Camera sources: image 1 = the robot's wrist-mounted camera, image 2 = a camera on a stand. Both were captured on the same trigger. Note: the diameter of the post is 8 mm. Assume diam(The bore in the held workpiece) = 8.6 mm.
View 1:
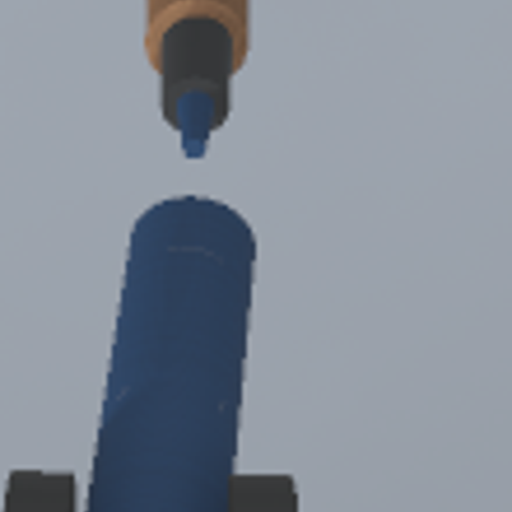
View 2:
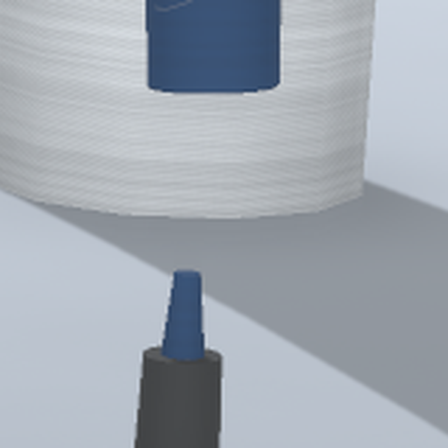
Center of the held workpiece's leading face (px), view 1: (193, 243)
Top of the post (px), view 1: (194, 149)
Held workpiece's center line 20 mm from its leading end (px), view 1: (173, 394)
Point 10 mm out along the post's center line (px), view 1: (193, 209)
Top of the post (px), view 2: (187, 272)
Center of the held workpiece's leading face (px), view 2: (213, 86)
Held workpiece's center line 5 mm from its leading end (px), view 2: (213, 31)
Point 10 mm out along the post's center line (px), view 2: (193, 164)
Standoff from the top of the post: 17 mm
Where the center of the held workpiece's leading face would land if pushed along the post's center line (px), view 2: (202, 273)
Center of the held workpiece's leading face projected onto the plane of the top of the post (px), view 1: (195, 138)

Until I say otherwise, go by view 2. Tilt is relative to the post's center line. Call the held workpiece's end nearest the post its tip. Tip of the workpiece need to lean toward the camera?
No

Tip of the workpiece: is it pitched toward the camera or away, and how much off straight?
Toward, 3°

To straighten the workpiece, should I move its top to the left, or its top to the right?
Top to the right

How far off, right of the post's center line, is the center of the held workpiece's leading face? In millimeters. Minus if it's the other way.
+1

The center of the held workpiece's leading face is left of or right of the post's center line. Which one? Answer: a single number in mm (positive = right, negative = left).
+1
